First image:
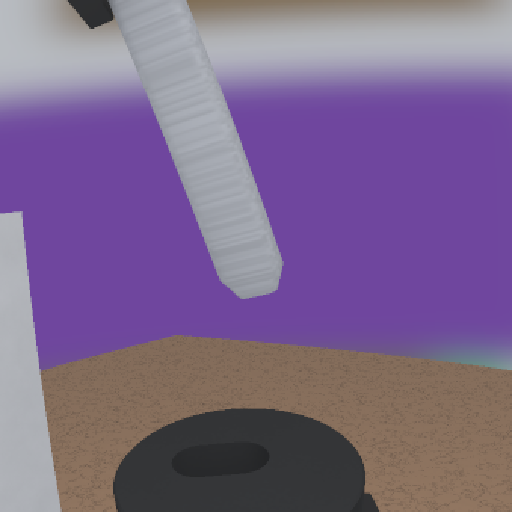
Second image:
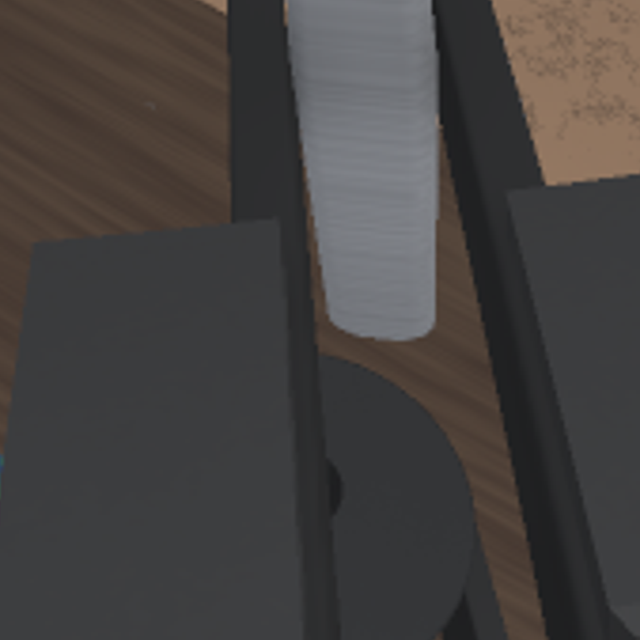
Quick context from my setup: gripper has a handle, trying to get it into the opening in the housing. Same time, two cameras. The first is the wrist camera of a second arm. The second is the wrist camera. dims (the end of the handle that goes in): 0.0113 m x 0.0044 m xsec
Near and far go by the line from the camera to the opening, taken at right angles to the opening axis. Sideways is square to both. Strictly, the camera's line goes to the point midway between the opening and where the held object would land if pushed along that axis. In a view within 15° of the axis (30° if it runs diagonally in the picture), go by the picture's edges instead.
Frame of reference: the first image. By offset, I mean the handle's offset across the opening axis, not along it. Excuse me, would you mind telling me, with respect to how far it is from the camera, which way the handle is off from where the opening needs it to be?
Too far from the camera
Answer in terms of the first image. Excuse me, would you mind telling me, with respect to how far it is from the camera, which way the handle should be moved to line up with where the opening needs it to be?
Nearer the camera
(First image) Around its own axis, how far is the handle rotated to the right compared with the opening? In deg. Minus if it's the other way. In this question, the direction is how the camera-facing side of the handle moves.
-18.6
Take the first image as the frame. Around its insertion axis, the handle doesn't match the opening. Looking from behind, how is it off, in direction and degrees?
Clockwise by 18.6°
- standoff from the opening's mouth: 0.0261 m
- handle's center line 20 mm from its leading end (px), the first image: [218, 183]
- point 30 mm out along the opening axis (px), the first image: [205, 294]
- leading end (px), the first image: [258, 292]
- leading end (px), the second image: [382, 327]
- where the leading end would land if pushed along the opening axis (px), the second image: [330, 405]
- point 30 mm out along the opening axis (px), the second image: [326, 410]
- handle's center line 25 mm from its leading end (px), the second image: [376, 236]
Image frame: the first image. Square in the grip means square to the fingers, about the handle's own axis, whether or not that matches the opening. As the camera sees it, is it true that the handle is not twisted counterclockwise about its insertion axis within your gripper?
Yes
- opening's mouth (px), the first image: [220, 458]
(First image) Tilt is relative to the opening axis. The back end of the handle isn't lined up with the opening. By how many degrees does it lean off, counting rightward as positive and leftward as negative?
-15.4°
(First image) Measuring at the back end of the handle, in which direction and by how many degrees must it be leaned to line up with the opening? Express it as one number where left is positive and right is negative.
-15.4°
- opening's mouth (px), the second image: [272, 491]
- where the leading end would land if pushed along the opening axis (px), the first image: [265, 425]
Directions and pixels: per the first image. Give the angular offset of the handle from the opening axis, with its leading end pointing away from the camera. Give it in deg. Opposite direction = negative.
0.1
